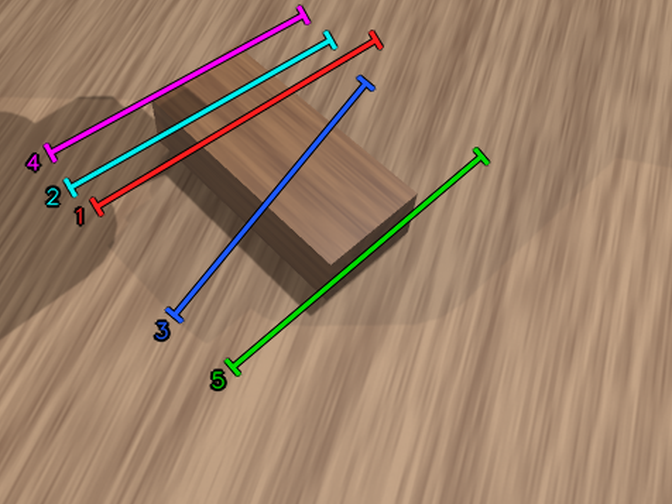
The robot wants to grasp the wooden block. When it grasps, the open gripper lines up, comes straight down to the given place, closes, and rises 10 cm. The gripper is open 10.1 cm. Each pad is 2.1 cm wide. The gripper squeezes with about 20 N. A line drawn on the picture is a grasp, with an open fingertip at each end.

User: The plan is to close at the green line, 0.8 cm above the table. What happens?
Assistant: It's held firmly, and lifts cleanly.
